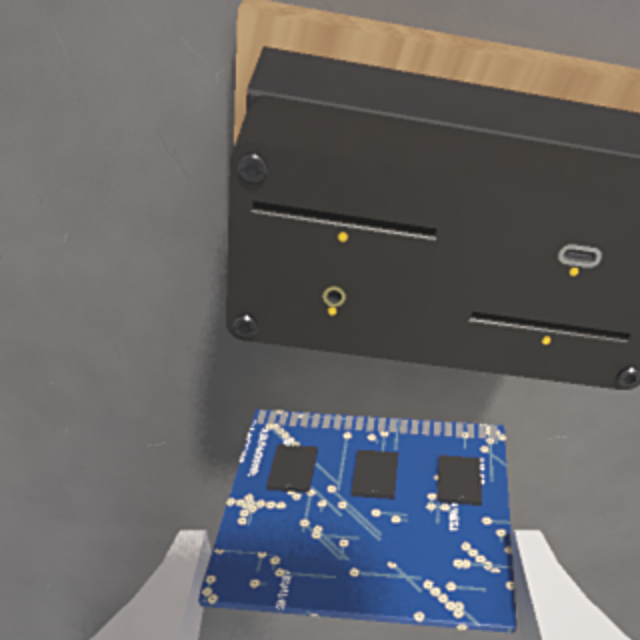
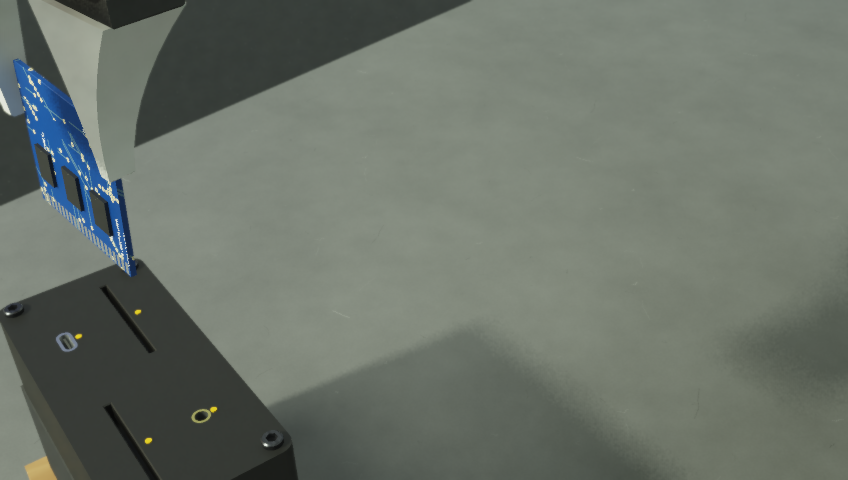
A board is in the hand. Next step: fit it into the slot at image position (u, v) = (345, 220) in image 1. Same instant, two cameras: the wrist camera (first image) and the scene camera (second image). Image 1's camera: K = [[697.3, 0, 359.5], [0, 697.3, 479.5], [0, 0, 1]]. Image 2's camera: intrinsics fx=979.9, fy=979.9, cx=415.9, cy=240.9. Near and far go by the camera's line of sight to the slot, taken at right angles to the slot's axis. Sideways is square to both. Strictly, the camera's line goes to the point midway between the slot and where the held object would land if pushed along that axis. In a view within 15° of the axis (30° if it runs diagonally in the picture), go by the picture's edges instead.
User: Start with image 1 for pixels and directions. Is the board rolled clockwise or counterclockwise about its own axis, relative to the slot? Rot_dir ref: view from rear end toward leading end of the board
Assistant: Counterclockwise

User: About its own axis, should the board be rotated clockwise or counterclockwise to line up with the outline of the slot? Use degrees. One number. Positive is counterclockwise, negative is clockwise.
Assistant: -8.9

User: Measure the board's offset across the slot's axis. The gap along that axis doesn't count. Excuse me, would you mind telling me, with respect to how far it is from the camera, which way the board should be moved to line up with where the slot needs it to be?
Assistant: Nearer the camera

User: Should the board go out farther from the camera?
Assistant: No

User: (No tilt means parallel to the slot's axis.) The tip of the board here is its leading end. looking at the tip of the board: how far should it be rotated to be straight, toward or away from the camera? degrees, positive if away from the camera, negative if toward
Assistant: +1.9°

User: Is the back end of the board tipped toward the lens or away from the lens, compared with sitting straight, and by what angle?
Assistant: Away from the lens, 1.9°

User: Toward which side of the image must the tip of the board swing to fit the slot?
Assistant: Left

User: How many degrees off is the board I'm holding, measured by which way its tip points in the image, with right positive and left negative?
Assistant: 5.7°

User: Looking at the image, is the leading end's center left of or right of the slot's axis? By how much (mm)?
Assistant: 7 mm right
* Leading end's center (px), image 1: x=378, y=419
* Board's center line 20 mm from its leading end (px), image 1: x=368, y=500
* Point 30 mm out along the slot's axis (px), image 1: x=343, y=280
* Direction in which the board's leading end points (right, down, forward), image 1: [0.10, -0.72, 0.69]
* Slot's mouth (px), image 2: x=135, y=447
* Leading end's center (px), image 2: x=88, y=235
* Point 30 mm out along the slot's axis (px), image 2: x=113, y=372
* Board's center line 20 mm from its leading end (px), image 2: x=75, y=171
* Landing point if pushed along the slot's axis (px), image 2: x=141, y=424
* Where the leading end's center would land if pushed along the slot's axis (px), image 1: x=373, y=245

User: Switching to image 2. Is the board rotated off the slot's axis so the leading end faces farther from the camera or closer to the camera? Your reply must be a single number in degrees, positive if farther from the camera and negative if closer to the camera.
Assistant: 4.7

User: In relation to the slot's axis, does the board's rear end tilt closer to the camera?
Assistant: Yes
